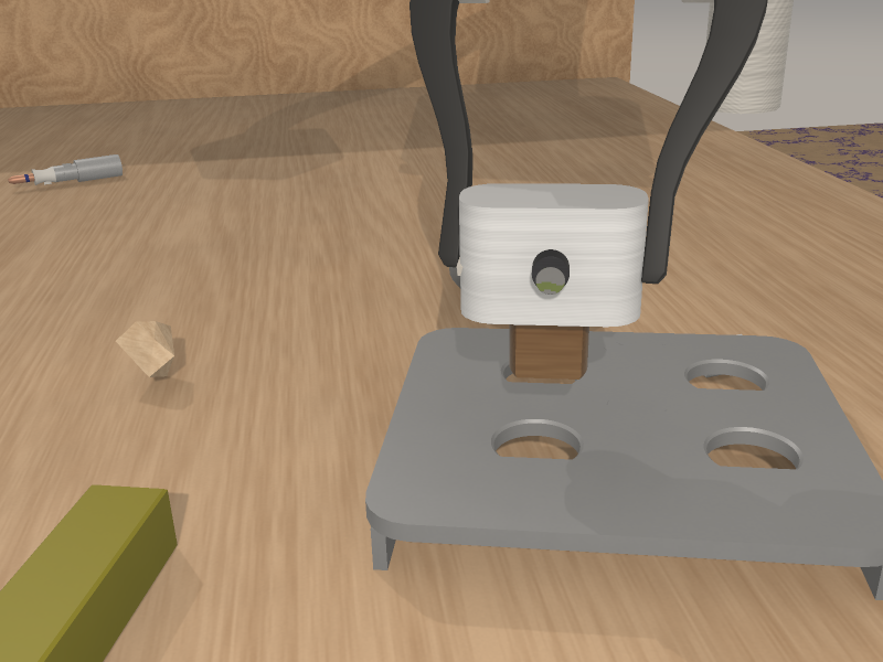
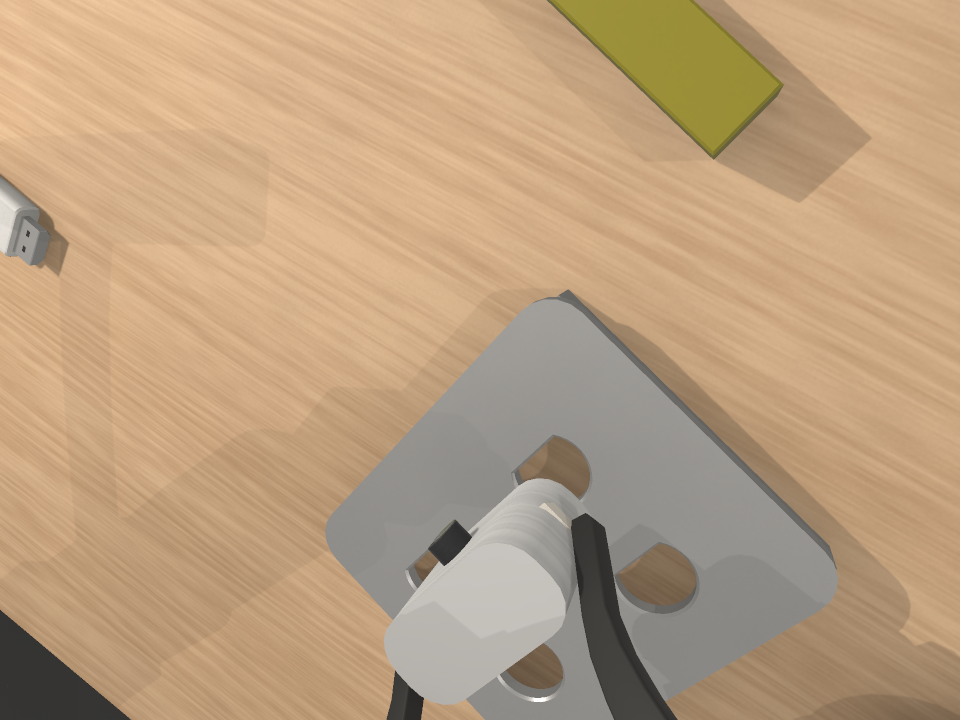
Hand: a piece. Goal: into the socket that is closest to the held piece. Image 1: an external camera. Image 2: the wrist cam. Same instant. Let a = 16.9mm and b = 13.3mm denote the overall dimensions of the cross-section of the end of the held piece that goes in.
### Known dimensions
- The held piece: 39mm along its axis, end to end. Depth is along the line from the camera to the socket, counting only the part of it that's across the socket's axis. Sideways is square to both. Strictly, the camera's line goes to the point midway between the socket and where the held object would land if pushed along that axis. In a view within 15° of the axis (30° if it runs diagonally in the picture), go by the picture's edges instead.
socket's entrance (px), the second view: [550, 473]
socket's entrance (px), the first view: [537, 441]
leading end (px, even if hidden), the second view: [532, 518]
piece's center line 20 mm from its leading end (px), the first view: [550, 283]

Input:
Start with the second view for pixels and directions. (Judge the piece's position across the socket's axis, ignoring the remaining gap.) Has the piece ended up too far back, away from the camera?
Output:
Yes

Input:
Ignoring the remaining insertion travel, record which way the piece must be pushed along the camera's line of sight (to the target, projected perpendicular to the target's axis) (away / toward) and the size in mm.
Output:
Toward, 2.6 mm
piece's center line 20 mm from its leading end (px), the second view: [504, 566]

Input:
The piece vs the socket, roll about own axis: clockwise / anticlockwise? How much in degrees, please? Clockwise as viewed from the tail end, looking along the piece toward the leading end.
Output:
0°
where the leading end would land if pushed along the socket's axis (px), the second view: [551, 485]
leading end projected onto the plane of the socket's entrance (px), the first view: [546, 436]

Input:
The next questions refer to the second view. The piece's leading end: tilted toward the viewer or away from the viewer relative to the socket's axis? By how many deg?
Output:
0°
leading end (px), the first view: [548, 369]
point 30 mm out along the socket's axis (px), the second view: [513, 533]
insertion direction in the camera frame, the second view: [0.35, -0.23, 0.91]

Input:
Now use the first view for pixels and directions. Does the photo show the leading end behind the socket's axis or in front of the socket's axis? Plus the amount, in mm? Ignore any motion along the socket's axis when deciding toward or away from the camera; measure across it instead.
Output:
2.4 mm behind

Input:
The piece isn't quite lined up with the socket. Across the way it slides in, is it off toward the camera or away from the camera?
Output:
away
